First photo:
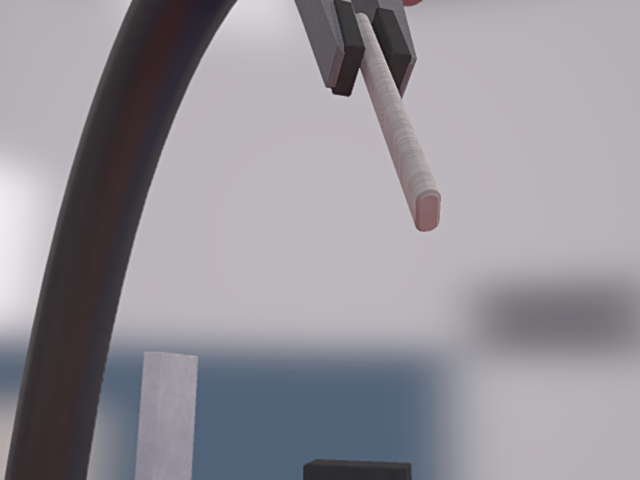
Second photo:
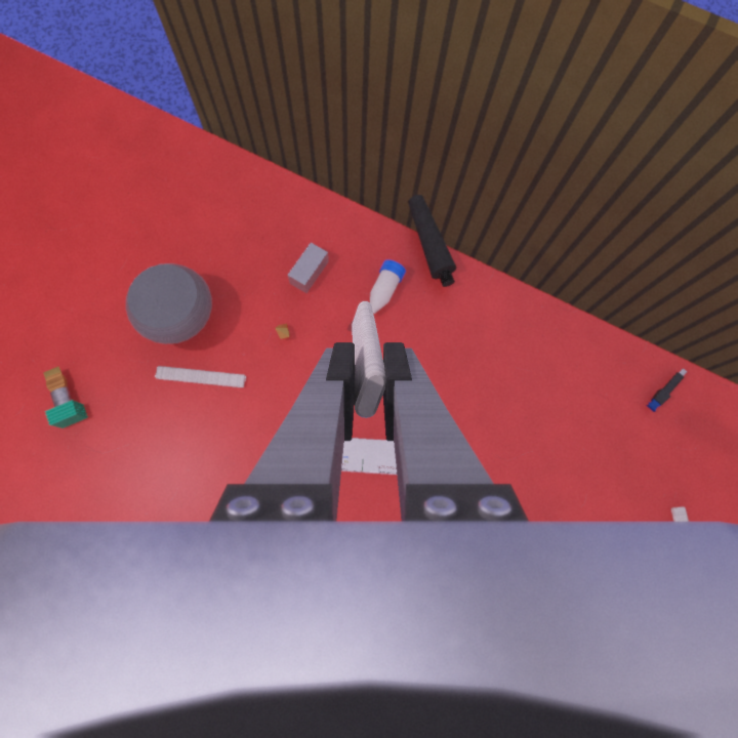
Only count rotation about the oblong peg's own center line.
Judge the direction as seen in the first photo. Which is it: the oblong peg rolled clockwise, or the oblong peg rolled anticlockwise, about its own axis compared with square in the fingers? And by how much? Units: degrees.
19° anticlockwise

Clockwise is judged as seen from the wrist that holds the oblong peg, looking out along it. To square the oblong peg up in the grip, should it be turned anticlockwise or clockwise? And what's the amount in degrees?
19° anticlockwise

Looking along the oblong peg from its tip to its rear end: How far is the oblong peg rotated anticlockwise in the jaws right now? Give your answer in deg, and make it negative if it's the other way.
19
